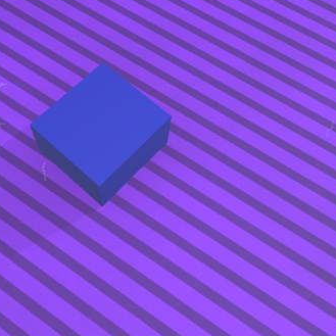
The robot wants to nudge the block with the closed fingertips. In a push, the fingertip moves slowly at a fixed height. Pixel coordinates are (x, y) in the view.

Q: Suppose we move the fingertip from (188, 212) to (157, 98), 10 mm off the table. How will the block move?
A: It slides, and turns counterclockwise by about 30° (seen from above).
